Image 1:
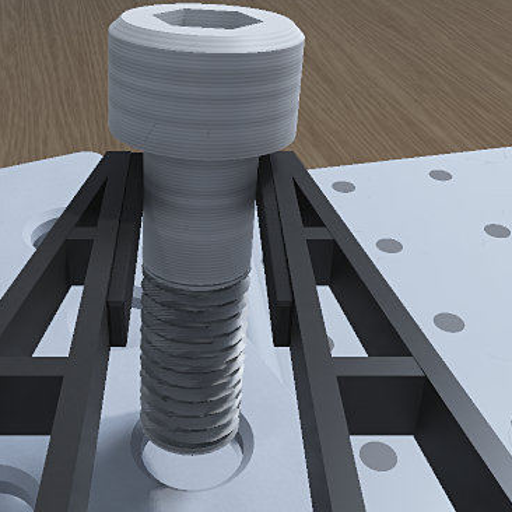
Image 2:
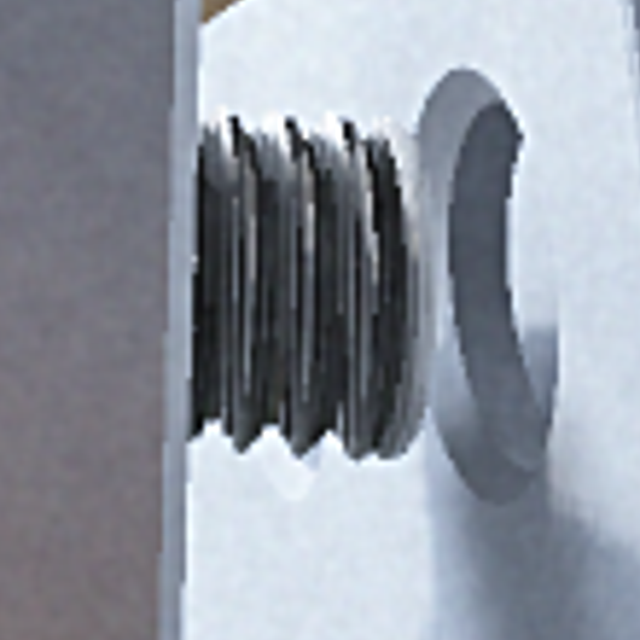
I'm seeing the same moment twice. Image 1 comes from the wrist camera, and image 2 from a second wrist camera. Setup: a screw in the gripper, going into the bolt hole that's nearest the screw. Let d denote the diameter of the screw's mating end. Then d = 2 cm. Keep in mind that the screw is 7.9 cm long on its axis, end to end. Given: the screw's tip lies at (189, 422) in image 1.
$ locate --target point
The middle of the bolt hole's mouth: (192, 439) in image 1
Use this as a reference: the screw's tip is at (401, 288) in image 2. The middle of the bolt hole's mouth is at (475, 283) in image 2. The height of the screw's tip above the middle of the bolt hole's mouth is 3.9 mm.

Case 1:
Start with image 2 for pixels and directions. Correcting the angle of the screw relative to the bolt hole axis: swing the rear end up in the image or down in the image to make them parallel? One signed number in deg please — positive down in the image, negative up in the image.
+4.9
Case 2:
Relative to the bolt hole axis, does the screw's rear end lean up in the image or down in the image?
up
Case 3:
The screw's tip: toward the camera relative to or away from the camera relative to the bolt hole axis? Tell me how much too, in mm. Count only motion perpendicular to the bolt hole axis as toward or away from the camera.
away, 0.8 mm
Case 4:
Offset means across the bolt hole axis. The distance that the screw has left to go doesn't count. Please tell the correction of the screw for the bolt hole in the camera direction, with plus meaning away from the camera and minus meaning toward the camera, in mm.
-0.8 mm
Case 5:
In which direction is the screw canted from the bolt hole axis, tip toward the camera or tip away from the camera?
toward
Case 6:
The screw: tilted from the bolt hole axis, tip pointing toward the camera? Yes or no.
yes
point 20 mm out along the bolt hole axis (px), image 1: (191, 363)
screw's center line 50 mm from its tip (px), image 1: (199, 187)
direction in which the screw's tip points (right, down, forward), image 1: [-0.04, 0.93, 0.37]
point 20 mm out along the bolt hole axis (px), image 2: (122, 290)
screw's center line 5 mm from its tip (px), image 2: (311, 282)
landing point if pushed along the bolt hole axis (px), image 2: (470, 287)
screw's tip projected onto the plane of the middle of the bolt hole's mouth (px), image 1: (189, 436)
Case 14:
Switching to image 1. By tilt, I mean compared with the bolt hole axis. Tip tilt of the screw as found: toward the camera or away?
As found, the tip is tilted 7.4° toward the camera.
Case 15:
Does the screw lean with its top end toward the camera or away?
away
